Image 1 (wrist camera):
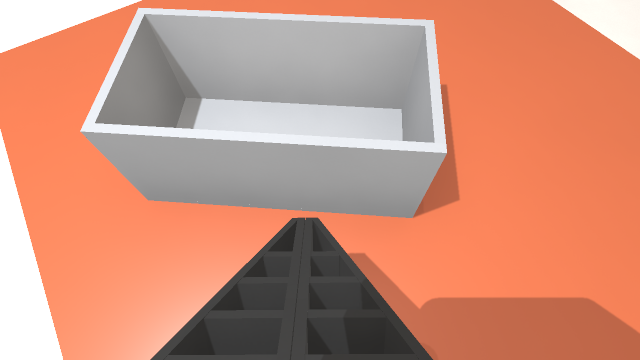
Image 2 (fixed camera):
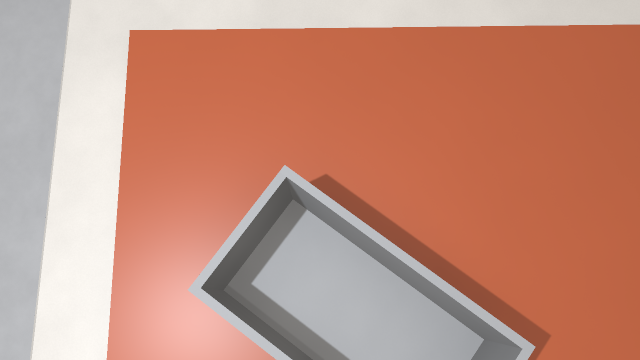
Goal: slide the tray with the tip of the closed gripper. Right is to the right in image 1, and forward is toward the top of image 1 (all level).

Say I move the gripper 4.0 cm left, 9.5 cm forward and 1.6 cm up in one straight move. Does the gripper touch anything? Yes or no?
Yes
